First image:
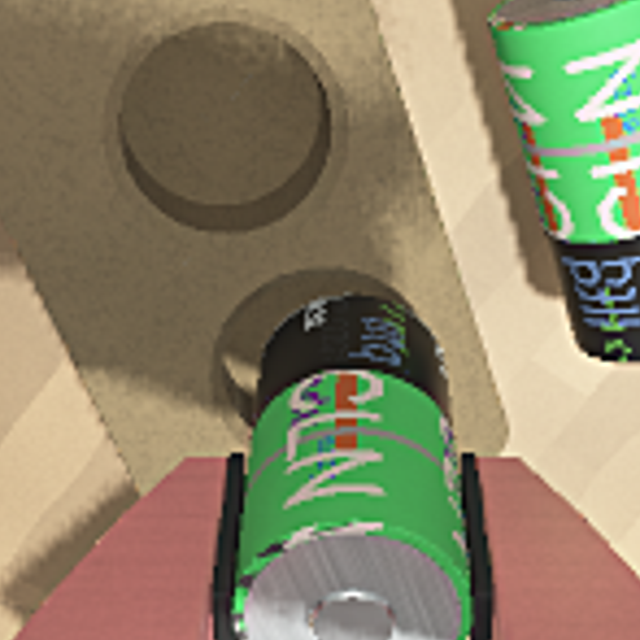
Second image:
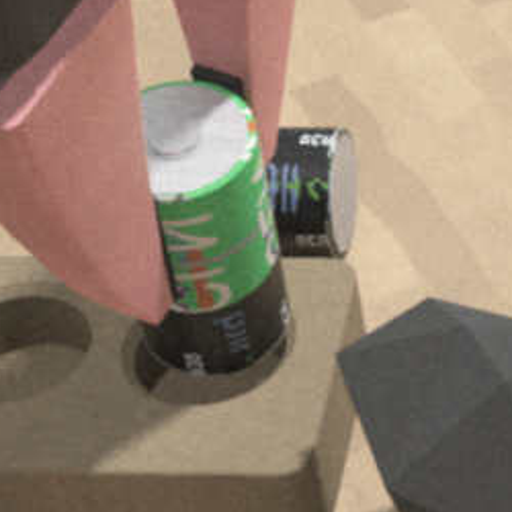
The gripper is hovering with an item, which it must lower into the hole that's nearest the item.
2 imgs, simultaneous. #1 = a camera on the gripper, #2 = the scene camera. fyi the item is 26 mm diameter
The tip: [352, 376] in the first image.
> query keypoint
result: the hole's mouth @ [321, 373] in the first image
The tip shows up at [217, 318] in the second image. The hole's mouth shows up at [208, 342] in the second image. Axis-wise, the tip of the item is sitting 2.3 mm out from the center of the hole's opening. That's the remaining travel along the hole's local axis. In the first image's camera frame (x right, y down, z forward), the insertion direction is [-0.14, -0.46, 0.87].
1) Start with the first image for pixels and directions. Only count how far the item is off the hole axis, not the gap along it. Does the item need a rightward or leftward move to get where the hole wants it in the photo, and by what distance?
Leftward, 3.9 mm
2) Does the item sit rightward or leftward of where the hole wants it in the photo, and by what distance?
Rightward, 3.9 mm
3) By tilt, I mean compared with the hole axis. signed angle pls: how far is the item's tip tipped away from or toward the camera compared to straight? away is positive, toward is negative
-4°
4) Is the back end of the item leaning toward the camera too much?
No
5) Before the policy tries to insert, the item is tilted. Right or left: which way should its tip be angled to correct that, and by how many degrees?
Left, 9 degrees
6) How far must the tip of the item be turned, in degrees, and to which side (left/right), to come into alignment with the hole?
9 degrees, left
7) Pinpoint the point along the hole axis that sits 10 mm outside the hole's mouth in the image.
[330, 403]
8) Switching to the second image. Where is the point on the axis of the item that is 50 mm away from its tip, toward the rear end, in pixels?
[175, 138]
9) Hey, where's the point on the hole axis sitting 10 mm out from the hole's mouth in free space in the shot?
[199, 302]
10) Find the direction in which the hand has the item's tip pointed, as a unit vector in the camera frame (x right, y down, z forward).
[-0.03, 0.66, 0.75]
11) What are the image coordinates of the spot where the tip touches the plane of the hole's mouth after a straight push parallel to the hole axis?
[219, 327]
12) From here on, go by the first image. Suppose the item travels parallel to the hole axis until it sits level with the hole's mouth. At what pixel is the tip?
[350, 369]
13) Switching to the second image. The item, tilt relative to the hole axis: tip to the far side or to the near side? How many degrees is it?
Far side, 10 deg
